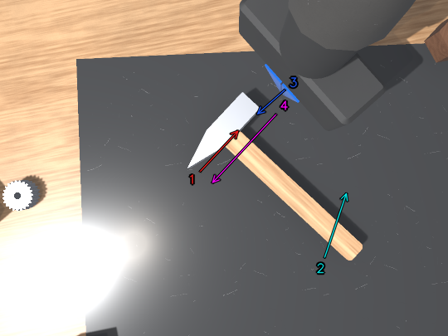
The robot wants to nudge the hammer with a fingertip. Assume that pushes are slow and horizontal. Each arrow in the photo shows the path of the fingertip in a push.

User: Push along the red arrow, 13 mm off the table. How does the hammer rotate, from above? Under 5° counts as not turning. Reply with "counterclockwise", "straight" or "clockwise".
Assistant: straight
